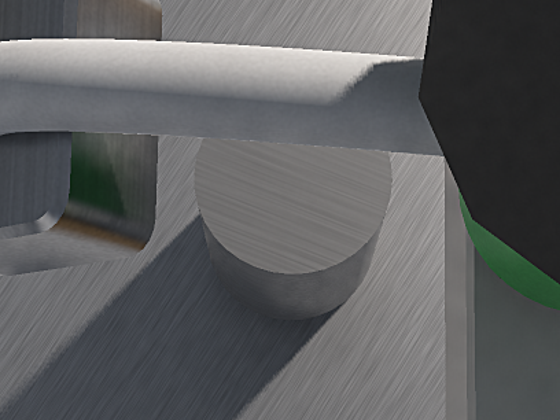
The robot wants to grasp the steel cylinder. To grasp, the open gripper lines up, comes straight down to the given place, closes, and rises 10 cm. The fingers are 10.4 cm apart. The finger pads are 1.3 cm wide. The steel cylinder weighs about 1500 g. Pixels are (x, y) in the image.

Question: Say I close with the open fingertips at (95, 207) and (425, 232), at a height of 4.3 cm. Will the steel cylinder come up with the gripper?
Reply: Yes.
